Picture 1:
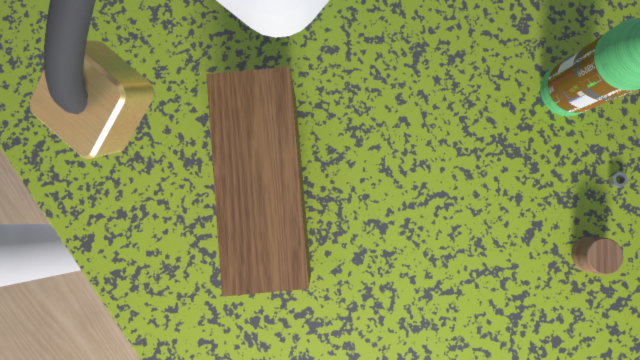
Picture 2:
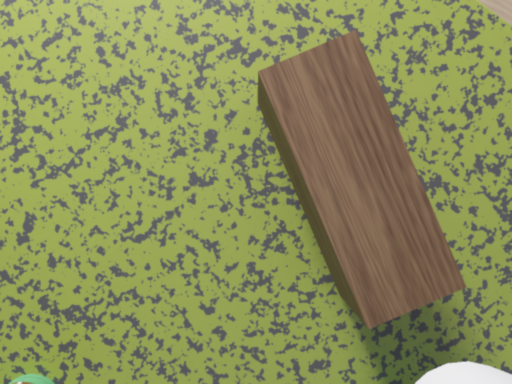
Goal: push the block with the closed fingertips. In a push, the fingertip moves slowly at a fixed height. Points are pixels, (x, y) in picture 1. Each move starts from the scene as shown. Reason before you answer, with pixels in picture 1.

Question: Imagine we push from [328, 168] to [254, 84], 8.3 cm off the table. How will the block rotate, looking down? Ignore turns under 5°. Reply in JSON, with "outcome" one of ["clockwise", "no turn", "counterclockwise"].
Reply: Center of mass: [263, 184]
Looking along the push, its line passes 4.5 cm right of the center of mass.
Pushing on the right turns it counterclockwise.
Answer: {"outcome": "counterclockwise"}

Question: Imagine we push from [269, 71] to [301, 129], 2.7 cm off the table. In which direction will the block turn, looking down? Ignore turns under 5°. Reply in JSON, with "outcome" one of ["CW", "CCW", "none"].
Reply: Center of mass: [263, 184]
Looking along the push, its line passes 5.0 cm left of the center of mass.
Pushing on the left turns it clockwise.
Answer: {"outcome": "CW"}

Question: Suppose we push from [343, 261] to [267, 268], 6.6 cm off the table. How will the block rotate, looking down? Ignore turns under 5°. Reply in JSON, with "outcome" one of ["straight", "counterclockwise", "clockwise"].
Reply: Center of mass: [263, 184]
Looking along the push, its line passes 6.7 cm left of the center of mass.
Pushing on the left turns it clockwise.
Answer: {"outcome": "clockwise"}

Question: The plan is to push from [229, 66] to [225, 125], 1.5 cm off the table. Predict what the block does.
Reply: Center of mass: [263, 184]
Looking along the push, its line passes 4.1 cm right of the center of mass.
Pushing on the right turns it counterclockwise.
Answer: It slides, and turns counterclockwise by about 10° (seen from above).
